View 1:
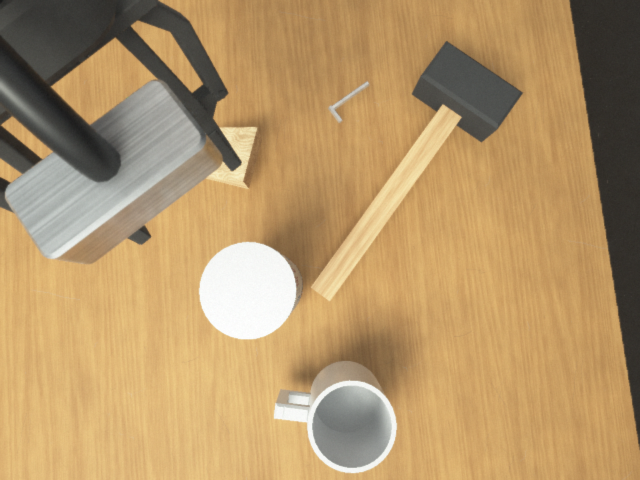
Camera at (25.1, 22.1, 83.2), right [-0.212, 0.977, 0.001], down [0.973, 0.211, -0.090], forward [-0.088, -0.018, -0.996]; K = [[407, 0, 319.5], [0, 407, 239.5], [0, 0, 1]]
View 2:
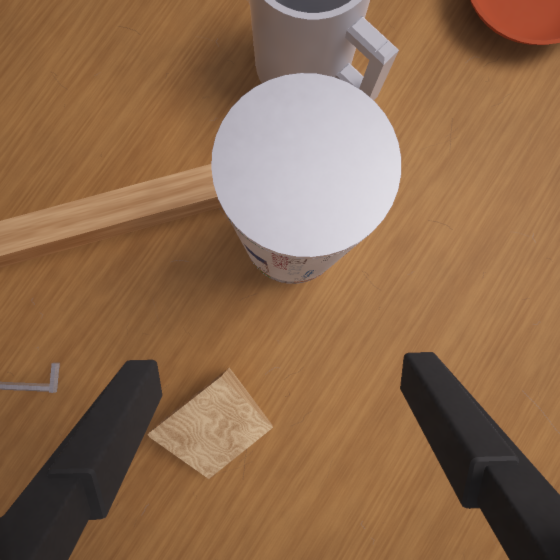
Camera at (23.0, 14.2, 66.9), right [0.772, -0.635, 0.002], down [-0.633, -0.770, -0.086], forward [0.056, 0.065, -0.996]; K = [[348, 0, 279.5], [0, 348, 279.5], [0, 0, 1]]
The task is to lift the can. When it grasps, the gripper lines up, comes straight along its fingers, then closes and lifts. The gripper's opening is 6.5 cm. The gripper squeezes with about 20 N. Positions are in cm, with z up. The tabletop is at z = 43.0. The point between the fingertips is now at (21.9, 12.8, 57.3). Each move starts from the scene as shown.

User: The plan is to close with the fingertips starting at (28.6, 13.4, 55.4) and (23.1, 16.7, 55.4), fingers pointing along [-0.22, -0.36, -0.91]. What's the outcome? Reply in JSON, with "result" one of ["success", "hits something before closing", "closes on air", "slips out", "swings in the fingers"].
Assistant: {"result": "slips out"}

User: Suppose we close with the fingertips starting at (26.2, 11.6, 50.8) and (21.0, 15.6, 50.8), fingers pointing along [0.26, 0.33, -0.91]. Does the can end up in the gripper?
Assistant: No

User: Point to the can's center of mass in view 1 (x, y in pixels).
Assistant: (260, 287)

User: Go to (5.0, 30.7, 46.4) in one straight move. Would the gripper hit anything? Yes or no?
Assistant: Yes
